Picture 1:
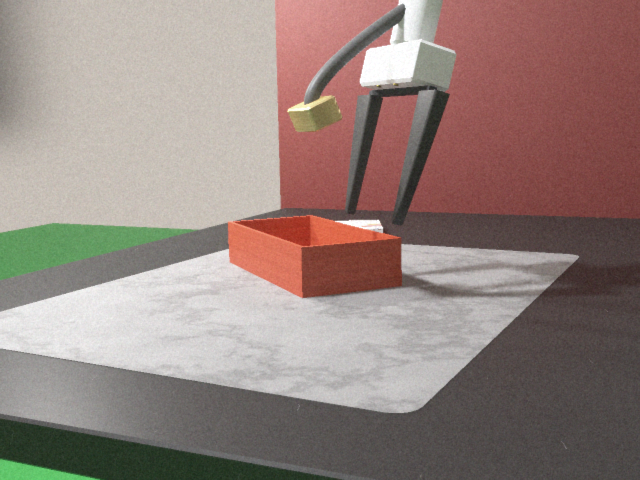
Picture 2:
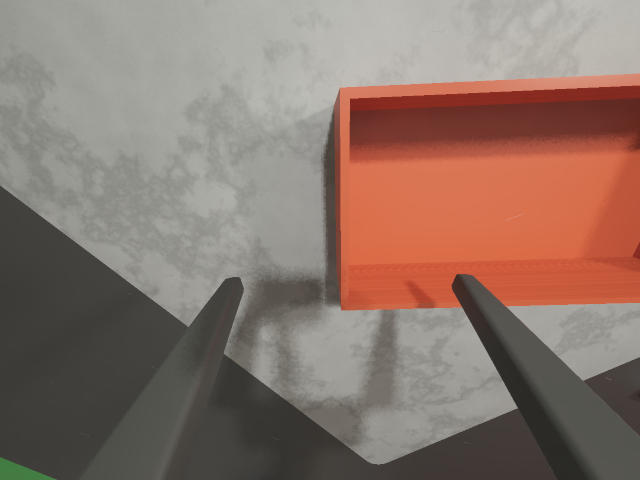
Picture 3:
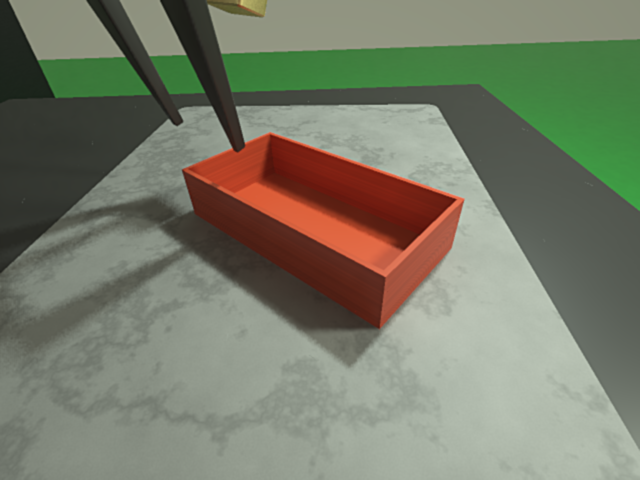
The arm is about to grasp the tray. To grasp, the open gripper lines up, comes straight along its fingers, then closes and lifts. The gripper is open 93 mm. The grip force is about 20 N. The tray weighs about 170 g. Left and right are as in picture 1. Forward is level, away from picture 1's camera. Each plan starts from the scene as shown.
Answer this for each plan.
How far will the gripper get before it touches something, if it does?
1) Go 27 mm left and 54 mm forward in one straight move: All the way
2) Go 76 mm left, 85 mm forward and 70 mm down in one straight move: About 57 mm
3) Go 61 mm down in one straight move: All the way
